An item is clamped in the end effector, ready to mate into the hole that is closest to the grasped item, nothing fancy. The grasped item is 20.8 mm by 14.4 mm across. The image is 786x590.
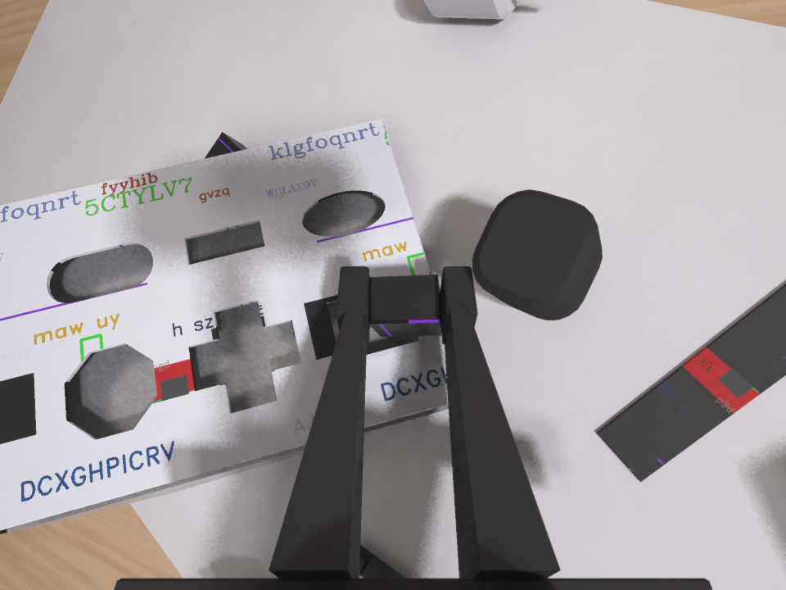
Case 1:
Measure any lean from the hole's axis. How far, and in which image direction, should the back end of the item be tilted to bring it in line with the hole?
7° to the right
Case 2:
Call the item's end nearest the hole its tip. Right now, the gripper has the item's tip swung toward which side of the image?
Right
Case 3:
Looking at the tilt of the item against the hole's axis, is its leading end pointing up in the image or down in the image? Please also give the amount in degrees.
Up, 4°
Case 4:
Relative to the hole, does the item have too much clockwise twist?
Yes.
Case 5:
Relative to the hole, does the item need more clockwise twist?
No.
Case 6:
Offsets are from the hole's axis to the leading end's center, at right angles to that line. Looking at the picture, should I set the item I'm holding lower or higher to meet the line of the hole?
lower
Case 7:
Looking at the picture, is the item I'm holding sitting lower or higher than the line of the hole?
higher
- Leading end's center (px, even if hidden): x=411, y=315
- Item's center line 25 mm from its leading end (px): x=403, y=299
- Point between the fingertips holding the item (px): x=405, y=283
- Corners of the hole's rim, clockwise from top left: x=326, y=302, x=402, y=282, x=419, y=340, x=340, y=361
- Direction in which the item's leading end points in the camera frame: [0.13, 0.24, 0.96]
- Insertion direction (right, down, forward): [0.00, 0.31, 0.95]
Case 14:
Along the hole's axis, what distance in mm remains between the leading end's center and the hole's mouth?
Hard to tell when looking along the axis: about 0 to 16 mm. A look from the side would help.
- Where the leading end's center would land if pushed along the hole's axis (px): x=410, y=317
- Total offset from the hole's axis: 13.4 mm
